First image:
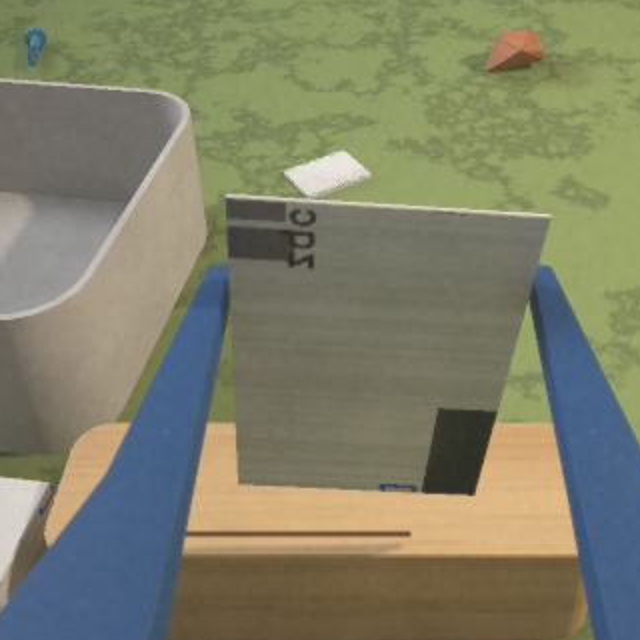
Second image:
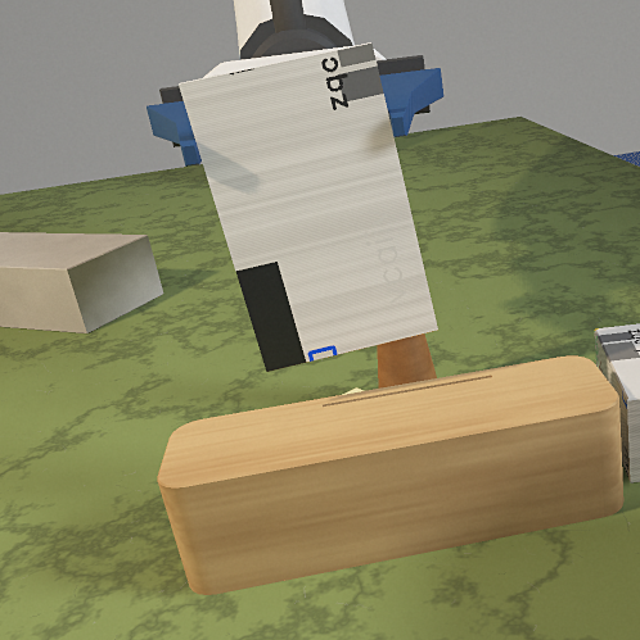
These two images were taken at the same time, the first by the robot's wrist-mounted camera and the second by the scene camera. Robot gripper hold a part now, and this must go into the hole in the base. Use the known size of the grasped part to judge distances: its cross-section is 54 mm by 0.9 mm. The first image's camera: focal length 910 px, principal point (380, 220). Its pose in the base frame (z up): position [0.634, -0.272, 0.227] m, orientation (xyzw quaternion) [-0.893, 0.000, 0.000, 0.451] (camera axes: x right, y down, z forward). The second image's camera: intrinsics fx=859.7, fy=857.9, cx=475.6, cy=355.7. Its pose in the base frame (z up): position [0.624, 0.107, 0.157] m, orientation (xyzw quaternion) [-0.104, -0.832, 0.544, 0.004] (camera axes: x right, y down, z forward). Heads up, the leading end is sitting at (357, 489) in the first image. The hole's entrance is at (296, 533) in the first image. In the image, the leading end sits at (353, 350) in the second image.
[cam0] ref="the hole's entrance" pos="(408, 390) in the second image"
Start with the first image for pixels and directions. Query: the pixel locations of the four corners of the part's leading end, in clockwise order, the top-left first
(244, 482), (468, 492), (468, 496), (244, 485)

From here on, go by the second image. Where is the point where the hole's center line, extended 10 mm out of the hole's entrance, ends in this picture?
(403, 362)

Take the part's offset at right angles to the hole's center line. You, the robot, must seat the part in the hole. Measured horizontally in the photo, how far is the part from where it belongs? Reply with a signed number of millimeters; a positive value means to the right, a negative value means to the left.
-14.8 mm

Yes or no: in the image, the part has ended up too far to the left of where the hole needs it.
Yes

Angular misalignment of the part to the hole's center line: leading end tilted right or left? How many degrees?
5° right

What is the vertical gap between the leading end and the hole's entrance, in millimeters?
16.9

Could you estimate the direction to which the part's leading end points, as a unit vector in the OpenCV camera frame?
[0.20, 0.92, 0.33]

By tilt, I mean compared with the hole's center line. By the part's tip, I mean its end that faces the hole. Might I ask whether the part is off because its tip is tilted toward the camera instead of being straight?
Yes

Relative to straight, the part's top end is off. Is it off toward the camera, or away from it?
away

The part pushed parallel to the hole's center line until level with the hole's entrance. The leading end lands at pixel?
(362, 399)

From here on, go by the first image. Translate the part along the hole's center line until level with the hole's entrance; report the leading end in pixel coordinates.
(358, 533)

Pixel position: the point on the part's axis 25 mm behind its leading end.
(364, 424)

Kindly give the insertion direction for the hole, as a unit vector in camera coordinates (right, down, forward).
[0.00, 0.80, 0.59]

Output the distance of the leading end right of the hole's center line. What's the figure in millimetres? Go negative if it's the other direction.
14.8
